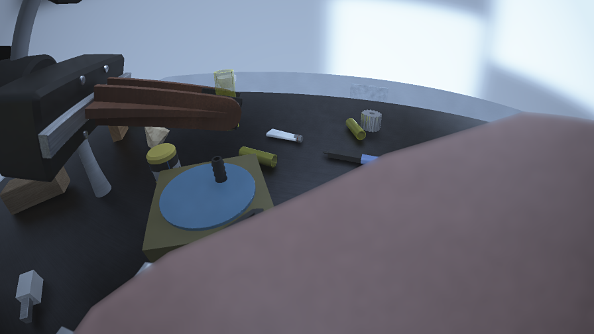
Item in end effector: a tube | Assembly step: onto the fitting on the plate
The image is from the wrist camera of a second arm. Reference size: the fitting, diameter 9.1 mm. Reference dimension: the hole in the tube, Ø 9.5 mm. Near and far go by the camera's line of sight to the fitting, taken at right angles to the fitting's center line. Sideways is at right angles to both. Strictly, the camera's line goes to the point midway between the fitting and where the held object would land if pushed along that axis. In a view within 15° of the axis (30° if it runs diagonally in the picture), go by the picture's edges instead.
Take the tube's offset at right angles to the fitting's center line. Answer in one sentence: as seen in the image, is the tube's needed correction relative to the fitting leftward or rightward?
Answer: Its needed correction is leftward.
